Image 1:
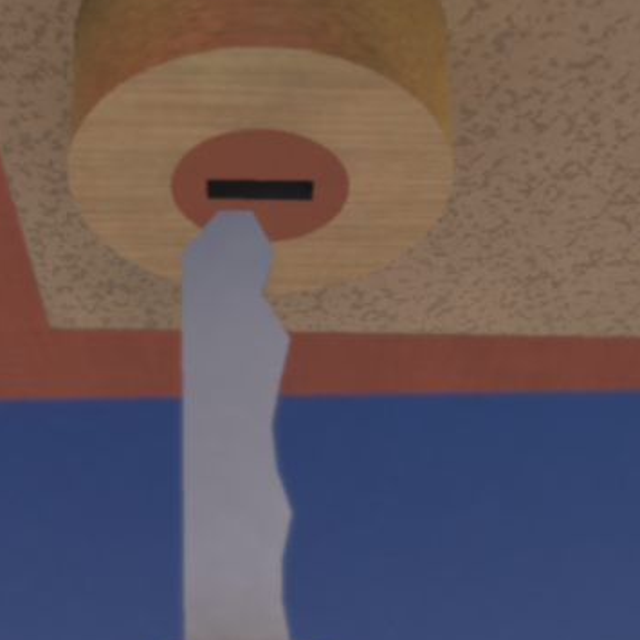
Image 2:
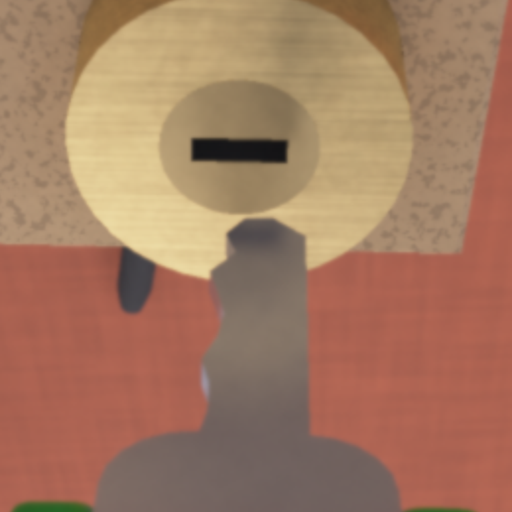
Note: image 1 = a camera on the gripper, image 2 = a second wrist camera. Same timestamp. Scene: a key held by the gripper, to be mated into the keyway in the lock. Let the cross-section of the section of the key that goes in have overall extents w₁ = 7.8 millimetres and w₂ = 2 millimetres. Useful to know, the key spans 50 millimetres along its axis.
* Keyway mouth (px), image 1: (260, 189)
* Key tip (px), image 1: (235, 216)
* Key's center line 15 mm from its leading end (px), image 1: (237, 420)
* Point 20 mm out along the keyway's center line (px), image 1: (257, 427)
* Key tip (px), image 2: (259, 228)
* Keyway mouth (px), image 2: (239, 150)
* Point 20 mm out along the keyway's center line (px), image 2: (236, 309)
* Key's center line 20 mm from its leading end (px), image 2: (254, 357)
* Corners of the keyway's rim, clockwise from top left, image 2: (191, 137), (288, 139), (287, 163), (191, 161)
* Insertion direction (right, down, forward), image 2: [0.00, -0.75, 0.66]
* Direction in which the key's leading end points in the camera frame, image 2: [0.02, -0.61, 0.79]
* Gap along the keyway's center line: 5.3 mm
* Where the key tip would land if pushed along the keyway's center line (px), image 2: (259, 189)
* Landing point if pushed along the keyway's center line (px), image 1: (236, 154)
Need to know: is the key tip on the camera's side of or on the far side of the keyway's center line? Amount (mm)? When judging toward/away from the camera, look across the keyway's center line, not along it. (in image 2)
4.1 mm to the far side
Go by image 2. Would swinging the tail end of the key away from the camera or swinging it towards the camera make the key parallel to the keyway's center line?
Away
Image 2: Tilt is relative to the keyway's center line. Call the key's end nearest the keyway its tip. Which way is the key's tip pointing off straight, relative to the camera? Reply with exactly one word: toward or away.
away
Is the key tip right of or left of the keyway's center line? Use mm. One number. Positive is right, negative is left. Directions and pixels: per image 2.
1.8
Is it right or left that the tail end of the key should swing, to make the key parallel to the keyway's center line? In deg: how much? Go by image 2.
1° right
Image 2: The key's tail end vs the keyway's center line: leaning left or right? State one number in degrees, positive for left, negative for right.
1
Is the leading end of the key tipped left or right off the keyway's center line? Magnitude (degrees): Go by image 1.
1° left
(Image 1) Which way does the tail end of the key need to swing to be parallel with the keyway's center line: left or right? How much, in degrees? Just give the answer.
1° left
